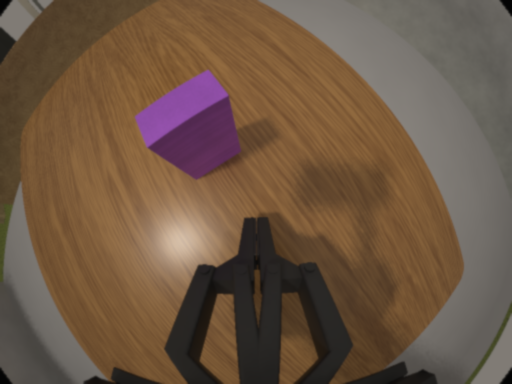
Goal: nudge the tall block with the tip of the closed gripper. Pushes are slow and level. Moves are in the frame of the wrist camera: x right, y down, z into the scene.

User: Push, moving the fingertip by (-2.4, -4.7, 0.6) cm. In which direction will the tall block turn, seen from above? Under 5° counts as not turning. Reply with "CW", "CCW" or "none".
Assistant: CCW
